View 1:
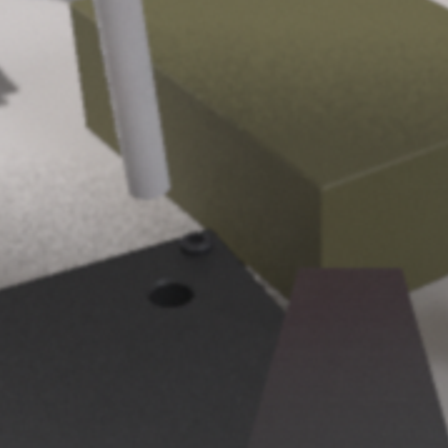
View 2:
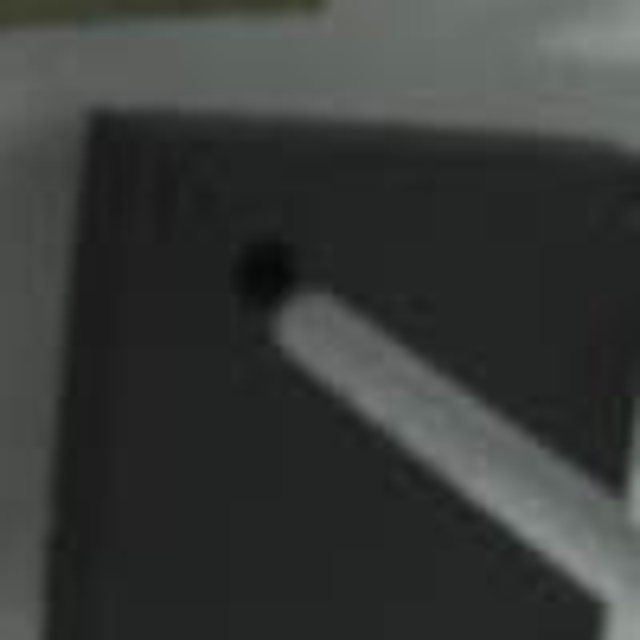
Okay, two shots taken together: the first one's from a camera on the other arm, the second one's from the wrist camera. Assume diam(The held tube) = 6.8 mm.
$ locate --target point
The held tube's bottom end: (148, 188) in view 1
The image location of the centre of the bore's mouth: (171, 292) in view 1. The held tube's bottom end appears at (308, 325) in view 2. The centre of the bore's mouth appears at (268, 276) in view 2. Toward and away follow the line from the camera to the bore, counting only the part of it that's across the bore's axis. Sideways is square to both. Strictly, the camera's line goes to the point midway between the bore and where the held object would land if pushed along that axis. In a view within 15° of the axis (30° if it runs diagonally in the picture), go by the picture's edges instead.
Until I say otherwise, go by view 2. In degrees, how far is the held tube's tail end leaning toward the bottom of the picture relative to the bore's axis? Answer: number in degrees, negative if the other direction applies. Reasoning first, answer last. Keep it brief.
Tip at (308, 325)
50 mm back along its center line: (547, 503)
If it were straight, that would be at (548, 470)
The difference has a component of 28.4 px toward the bottom of the picture
At about 11.79 px/mm, that's 28.4 / 11.79 = 2.4 mm
Its tail end leans asin(2.4 / 50) = 3° that way, so its tip points toward the top of the picture
=> 3

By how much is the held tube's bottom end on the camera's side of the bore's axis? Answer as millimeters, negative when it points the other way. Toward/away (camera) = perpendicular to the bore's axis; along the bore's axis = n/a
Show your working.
View 2: tip at (308, 325), bore at (268, 276)
View 1: tip at (148, 188), bore at (171, 292)
Let g be the gap along the axis, d the offset away from view 2's camera, and s the offset downward in view 2
s ≈ 2.3 mm
In view 2 it looks 6.2 mm out along the axis: 0.45 g + 0.89 d - 0.01 s = 6.2
In view 1 it looks 17.2 mm out along the axis: 0.81 g - 0.58 d + 0.06 s = 17.2
Solving: g = 19.1 mm, d = -2.7 mm
=> 2.7

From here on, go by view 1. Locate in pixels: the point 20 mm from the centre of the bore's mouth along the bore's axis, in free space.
(161, 191)

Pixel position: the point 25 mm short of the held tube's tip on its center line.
(124, 45)

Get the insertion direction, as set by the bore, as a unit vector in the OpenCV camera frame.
[-0.01, 0.76, 0.64]

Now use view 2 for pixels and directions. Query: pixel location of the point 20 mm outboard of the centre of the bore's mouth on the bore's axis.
(343, 319)

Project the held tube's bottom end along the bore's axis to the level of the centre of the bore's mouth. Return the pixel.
(239, 283)

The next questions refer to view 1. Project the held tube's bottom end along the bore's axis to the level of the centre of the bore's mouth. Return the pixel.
(158, 283)

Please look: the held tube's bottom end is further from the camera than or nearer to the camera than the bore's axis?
Further
